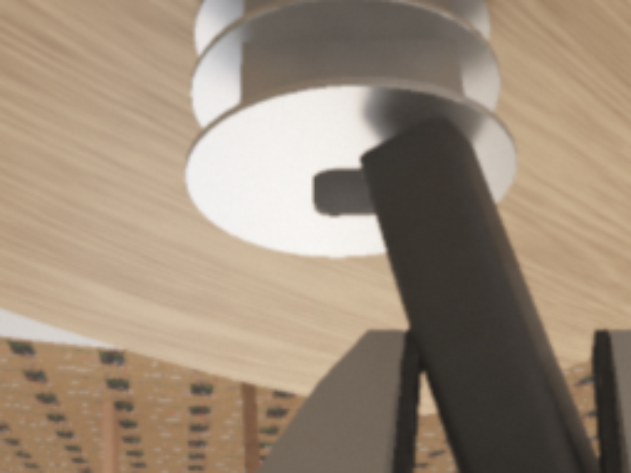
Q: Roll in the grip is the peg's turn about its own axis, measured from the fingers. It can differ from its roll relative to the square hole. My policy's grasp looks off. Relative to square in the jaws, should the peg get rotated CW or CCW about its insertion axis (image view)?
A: CW
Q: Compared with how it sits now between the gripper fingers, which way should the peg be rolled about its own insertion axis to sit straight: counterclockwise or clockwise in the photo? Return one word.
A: clockwise
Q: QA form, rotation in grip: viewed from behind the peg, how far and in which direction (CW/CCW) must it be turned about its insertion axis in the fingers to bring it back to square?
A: 19° CW
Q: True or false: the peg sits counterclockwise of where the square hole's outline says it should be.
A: True.
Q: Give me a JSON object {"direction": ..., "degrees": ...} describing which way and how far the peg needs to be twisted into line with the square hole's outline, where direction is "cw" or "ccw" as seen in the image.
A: {"direction": "cw", "degrees": 30}
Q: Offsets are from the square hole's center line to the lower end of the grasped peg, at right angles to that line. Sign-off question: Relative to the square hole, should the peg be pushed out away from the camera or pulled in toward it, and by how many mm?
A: Out away from the camera, 16.6 mm
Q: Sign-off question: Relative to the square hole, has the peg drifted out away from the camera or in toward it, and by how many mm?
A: In toward the camera, 16.6 mm
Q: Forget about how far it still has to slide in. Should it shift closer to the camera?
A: No
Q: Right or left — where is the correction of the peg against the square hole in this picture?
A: Left
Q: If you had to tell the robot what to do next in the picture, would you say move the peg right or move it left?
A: I'd say move it left.
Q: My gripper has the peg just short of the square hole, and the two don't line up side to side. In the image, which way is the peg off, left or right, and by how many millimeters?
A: Right, 11.3 mm
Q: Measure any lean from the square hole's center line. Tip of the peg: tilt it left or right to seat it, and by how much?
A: Right by 10°
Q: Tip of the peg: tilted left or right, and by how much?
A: Left by 10°
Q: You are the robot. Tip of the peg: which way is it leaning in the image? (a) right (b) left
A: b
